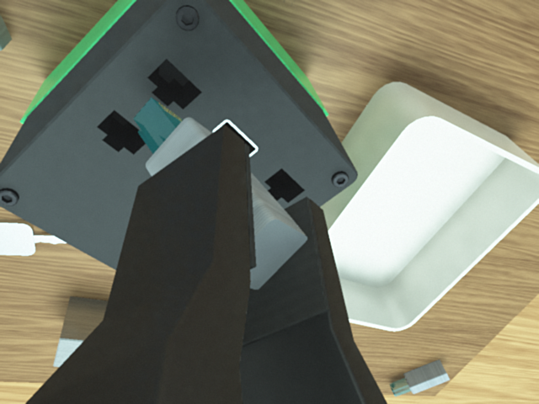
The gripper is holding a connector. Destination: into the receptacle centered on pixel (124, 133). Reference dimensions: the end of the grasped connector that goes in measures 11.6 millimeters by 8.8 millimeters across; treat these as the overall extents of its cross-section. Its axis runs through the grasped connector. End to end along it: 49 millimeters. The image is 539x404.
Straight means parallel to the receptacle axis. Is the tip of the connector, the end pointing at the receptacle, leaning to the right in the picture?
No
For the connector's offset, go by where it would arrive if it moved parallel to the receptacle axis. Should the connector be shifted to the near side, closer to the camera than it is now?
No
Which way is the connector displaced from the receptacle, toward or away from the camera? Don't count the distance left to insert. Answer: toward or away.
toward
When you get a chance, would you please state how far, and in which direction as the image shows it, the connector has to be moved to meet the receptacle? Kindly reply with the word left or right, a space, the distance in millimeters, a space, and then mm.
left 8.0 mm
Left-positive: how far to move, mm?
8.0 mm
